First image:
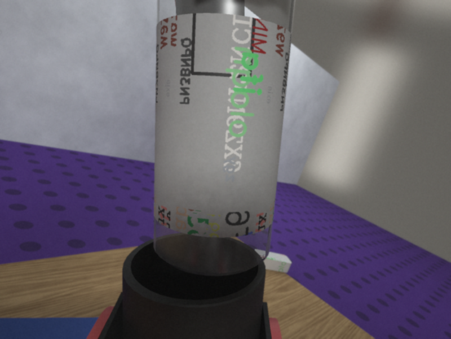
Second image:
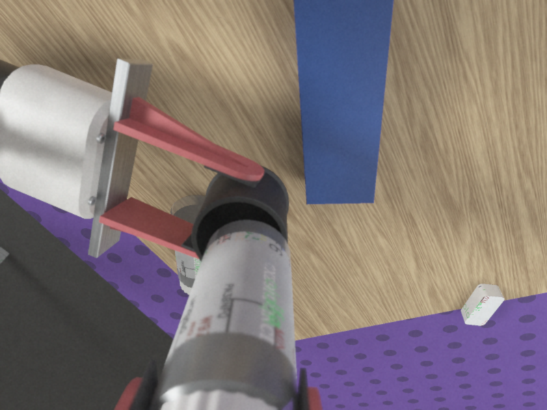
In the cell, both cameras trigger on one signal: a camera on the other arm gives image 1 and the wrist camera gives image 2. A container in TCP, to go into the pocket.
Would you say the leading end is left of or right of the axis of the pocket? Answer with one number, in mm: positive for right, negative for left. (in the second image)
5
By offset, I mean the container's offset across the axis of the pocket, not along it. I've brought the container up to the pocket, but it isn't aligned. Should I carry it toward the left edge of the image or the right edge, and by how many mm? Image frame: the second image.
The left edge, 5 mm
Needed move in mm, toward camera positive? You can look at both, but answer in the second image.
5 mm
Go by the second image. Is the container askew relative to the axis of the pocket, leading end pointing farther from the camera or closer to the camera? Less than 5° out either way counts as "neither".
neither
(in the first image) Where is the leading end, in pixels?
(211, 247)
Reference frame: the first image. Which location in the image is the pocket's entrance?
(196, 260)
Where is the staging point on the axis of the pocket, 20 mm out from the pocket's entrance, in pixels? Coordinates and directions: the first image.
(199, 199)
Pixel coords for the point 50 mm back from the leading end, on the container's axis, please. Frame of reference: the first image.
(220, 93)
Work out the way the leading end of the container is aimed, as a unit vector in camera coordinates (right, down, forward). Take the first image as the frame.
[-0.06, 0.98, 0.20]
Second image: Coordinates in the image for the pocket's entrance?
(239, 241)
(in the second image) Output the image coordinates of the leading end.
(248, 254)
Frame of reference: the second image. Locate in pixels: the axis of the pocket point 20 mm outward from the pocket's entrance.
(234, 266)
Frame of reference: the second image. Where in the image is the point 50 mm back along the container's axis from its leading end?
(236, 338)
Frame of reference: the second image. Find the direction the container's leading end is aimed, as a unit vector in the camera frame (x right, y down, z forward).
[0.01, -0.43, 0.90]
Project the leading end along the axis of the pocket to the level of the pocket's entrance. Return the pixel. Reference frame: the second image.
(249, 252)
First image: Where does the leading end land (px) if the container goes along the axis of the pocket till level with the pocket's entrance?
(211, 252)
